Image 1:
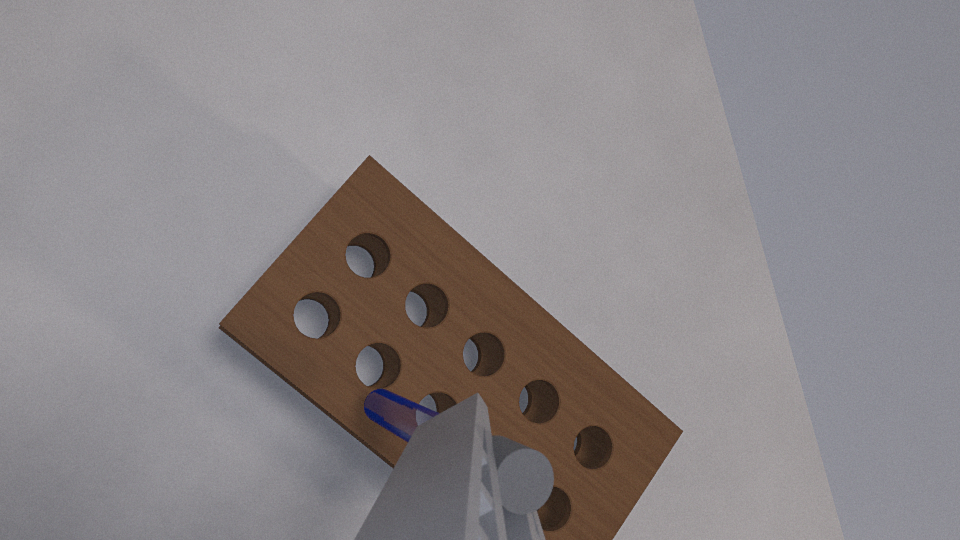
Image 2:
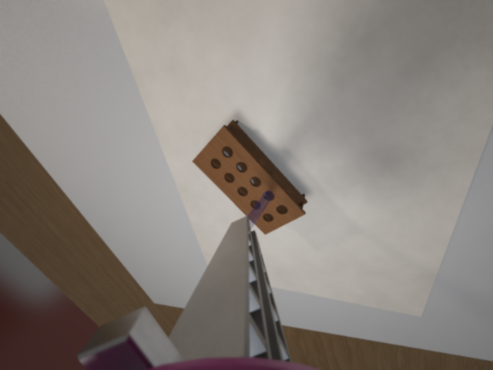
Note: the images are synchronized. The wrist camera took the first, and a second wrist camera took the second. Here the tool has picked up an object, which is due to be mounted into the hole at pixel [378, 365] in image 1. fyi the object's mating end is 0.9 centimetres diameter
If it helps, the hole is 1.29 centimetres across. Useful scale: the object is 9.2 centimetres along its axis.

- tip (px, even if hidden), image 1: (379, 404)
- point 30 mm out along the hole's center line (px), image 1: (401, 365)
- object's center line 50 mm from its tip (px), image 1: (441, 437)
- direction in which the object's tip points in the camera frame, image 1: [-0.38, 0.01, 0.93]
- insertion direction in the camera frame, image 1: [-0.31, 0.11, 0.95]
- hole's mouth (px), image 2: (268, 196)
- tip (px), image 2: (269, 193)
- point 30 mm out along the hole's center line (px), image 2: (261, 212)
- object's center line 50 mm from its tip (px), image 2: (251, 218)
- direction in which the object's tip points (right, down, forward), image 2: [0.39, -0.39, 0.83]
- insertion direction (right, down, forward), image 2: [0.33, -0.49, 0.80]
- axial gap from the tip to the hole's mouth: 10 mm
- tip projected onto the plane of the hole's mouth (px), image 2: (271, 188)
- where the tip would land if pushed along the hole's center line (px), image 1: (372, 403)
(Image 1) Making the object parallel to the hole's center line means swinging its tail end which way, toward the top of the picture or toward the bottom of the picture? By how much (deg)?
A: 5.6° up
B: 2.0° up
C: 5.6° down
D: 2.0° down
A
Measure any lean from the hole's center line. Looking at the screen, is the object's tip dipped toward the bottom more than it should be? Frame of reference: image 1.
No
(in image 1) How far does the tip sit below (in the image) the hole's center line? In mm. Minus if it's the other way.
10
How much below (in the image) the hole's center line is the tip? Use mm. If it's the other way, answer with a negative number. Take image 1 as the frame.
10
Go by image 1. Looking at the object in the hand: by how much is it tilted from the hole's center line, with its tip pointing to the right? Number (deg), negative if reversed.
-4.4
